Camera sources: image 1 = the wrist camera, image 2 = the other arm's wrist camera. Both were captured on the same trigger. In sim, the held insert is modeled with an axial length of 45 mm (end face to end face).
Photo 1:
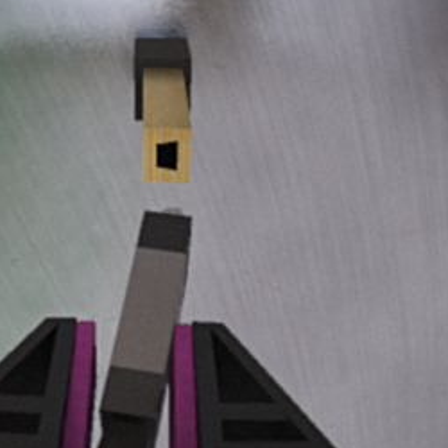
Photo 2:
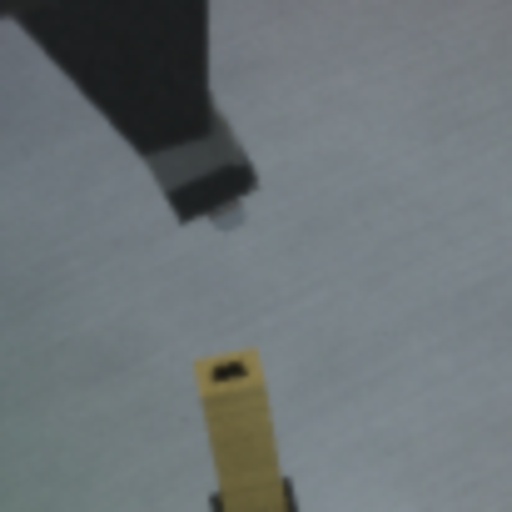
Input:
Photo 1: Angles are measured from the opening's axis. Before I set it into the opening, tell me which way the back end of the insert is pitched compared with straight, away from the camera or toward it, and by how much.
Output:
Away from the camera by 17°

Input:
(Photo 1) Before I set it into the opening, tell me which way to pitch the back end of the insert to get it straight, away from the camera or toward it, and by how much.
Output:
Toward the camera by 17°

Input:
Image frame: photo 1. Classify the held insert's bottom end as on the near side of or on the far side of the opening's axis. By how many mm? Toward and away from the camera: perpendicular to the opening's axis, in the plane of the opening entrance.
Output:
near side, 4.5 mm

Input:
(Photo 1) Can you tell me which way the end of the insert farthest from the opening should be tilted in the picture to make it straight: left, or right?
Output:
Right

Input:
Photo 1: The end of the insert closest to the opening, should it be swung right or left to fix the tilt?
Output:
It should be swung left.

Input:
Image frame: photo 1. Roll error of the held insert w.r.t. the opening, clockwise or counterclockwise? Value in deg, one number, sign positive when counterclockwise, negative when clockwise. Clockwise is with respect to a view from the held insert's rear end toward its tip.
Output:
-1

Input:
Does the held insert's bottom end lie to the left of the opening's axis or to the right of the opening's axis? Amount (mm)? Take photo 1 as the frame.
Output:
right, 0.3 mm
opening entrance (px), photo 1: [166, 155]
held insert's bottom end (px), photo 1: [172, 215]
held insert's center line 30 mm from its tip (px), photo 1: [128, 434]
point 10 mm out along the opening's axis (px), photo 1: [168, 183]
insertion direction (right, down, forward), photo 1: [0.07, -0.58, 0.81]
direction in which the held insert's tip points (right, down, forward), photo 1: [0.21, -0.78, 0.58]
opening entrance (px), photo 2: [228, 371]
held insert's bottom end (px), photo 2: [235, 225]
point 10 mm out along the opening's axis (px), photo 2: [219, 322]
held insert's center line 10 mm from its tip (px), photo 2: [202, 169]
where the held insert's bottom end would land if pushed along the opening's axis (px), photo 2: [258, 364]
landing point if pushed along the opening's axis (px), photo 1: [167, 130]

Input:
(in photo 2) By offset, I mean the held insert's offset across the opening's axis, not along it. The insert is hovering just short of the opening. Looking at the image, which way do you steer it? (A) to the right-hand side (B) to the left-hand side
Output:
B
